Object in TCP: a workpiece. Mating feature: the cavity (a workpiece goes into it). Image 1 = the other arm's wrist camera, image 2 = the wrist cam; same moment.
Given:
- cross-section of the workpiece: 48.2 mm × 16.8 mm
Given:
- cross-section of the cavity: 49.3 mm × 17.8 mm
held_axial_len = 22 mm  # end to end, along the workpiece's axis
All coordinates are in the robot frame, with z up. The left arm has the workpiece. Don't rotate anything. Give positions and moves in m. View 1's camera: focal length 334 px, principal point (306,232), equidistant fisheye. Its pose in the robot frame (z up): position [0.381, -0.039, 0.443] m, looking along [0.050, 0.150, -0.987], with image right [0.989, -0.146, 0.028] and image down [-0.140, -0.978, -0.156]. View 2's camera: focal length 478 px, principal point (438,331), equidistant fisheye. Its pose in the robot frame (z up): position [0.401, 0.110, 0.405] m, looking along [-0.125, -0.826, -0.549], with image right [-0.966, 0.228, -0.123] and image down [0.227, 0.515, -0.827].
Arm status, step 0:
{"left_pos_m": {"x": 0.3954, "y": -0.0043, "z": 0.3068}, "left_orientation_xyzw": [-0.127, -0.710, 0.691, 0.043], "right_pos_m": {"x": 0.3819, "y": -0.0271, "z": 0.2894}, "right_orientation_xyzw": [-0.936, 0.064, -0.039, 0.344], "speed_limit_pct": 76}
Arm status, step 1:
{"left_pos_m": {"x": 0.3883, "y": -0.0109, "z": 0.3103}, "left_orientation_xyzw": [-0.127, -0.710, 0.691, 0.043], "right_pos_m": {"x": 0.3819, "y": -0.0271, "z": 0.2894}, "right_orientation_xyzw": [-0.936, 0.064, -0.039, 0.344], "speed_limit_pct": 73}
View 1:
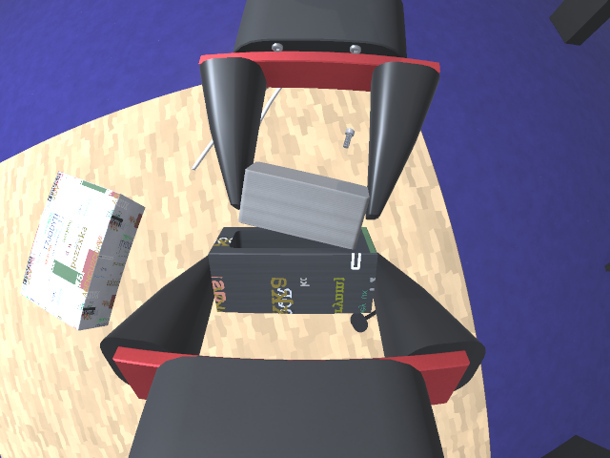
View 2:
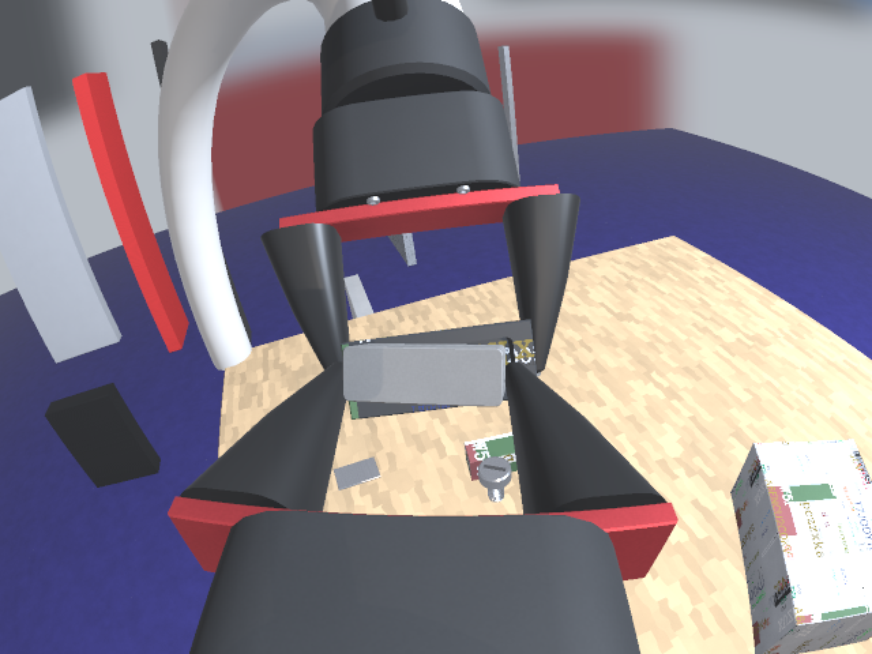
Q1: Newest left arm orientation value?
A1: [-0.127, -0.710, 0.691, 0.043]
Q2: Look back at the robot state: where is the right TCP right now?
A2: {"x": 0.3819, "y": -0.0271, "z": 0.2894}
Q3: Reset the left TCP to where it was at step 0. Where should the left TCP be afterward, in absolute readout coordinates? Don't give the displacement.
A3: {"x": 0.3954, "y": -0.0043, "z": 0.3068}
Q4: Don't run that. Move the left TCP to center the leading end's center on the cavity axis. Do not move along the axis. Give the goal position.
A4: {"x": 0.3844, "y": -0.0094, "z": 0.3088}
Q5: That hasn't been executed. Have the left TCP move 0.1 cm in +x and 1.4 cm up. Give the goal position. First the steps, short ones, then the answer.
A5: Now at {"x": 0.3883, "y": -0.0109, "z": 0.3103}
Move by {"x": 0.0010, "y": 0.0000, "z": 0.0140}
x: 0.3883 + 0.0010 = 0.3893
y: -0.0109 + 0.0000 = -0.0109
z: 0.3103 + 0.0140 = 0.3243
Answer: {"x": 0.3893, "y": -0.0109, "z": 0.3243}
